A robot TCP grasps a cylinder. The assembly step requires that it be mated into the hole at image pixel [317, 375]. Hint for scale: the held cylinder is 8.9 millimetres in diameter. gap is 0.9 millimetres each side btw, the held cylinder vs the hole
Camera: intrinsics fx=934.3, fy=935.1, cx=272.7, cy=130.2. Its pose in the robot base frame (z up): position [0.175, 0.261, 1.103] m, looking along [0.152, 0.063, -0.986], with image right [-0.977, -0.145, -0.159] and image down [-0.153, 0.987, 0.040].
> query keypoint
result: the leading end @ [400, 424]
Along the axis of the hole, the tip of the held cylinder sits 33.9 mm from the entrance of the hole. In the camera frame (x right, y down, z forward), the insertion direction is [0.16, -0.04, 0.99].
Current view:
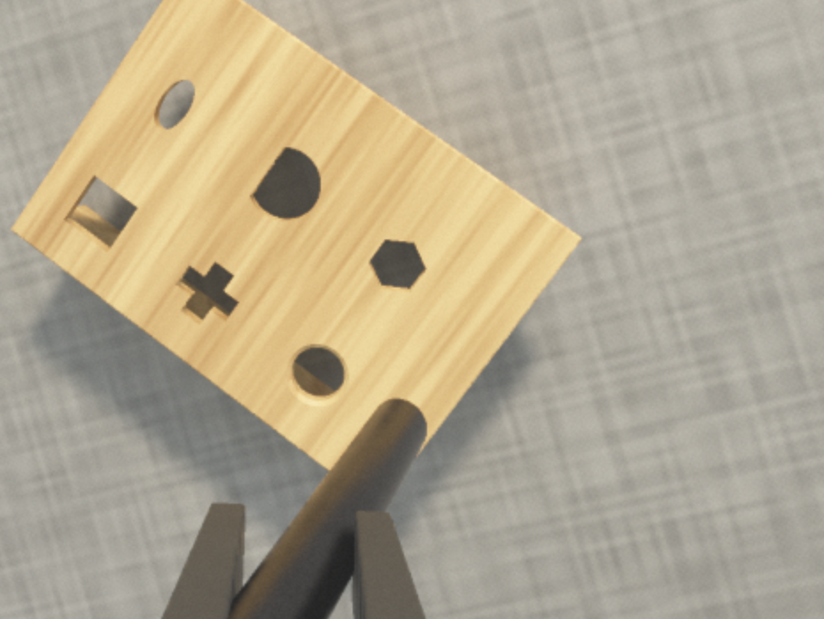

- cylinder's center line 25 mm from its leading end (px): [360, 486]
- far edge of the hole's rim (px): [311, 401]
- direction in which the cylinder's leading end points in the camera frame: [0.34, -0.04, 0.94]
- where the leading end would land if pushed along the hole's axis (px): [404, 363]
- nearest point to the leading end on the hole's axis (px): [293, 438]

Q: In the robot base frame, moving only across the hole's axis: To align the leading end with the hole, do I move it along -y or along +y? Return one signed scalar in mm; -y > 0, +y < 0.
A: -5.7

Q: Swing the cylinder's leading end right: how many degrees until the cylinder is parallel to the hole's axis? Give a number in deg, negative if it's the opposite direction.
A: -10.5

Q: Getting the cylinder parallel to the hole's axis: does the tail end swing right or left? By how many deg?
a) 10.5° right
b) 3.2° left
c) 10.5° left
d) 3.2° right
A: a

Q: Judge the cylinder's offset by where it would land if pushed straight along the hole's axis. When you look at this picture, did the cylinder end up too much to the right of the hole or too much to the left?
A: right

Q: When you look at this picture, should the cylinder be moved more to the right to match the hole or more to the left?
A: left

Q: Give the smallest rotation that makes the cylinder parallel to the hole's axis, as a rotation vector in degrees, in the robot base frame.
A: [1, -11, 0]

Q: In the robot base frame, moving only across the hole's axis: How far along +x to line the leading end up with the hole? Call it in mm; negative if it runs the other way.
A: 16.4

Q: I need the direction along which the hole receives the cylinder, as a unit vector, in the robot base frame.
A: [0.00, 0.00, -1.00]

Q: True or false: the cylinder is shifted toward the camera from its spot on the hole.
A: True

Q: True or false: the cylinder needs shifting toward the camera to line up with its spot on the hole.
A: False
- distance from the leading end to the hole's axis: 17.3 mm
